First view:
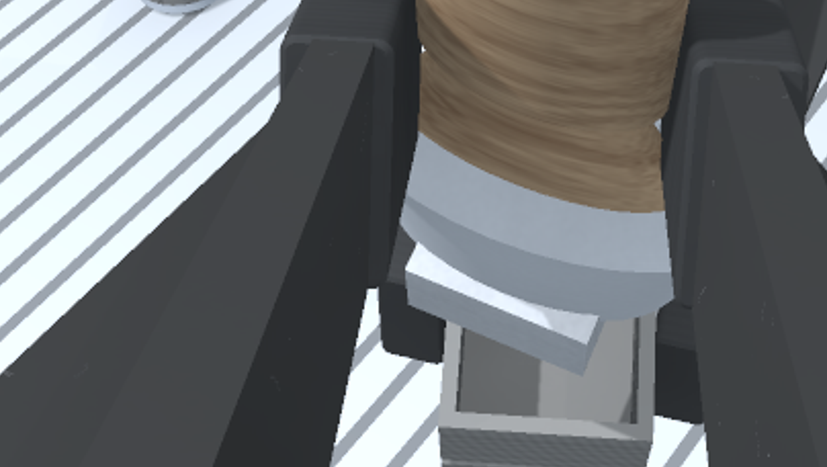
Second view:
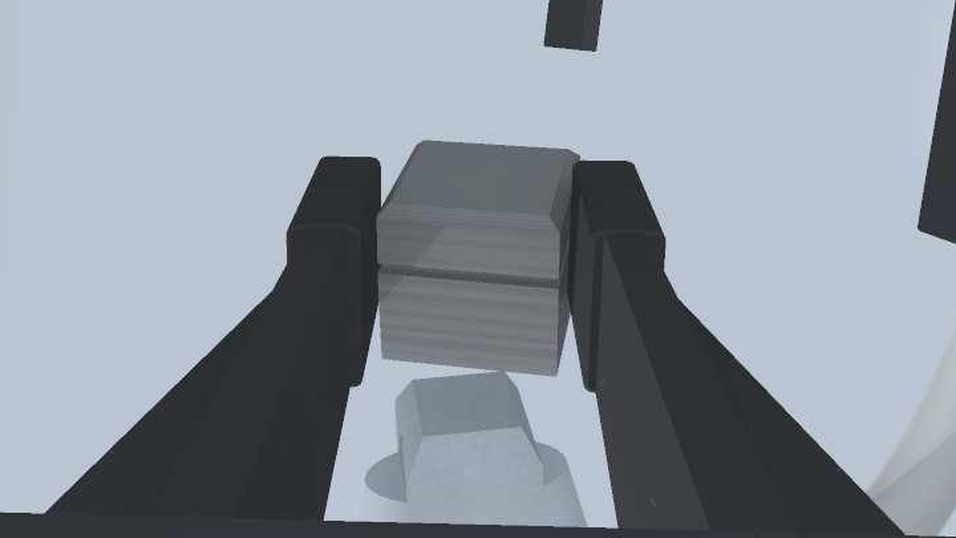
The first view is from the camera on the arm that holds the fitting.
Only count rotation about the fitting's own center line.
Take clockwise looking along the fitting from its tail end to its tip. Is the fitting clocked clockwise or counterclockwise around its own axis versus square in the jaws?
Clockwise
